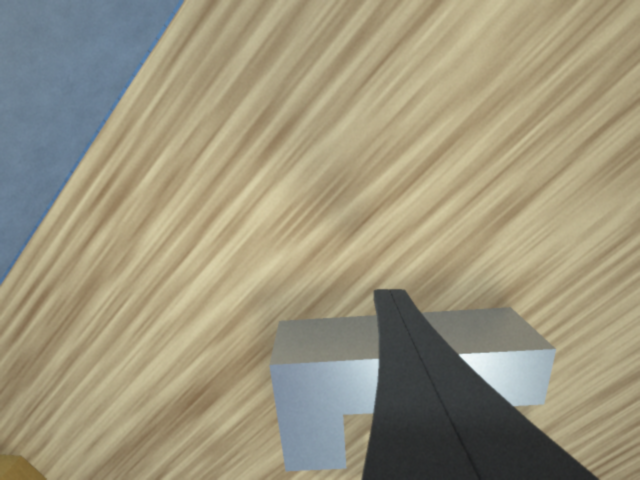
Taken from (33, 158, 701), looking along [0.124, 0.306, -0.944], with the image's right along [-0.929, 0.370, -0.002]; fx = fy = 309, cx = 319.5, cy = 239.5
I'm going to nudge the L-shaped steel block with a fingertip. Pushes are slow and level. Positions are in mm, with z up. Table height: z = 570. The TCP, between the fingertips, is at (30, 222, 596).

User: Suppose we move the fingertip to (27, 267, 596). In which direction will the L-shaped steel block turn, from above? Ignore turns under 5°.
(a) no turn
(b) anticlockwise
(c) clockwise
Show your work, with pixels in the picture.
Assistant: The push goes from (388, 292) to (427, 379).
In the picture, it goes mostly down.
The center of mass is at (380, 372). Projected to the push's height, it's at (384, 391).
The push's line passes right of the center of mass.
Pushing down, right of the center of mass, turns it clockwise.
Answer: c

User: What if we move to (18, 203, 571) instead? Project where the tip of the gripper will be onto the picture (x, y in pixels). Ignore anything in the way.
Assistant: (390, 219)

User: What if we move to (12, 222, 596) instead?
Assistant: (436, 276)

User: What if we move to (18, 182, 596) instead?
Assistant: (388, 184)
